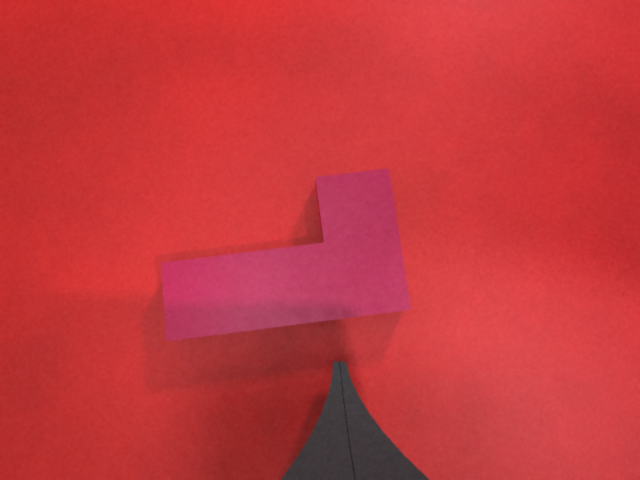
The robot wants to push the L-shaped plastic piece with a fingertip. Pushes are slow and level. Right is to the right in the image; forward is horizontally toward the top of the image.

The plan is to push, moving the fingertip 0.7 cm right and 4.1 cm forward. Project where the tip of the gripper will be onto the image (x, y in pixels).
[355, 256]

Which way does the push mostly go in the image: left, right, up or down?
up

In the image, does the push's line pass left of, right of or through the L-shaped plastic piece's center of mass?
Right of it

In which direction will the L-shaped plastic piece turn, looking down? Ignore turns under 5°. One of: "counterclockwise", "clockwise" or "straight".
counterclockwise
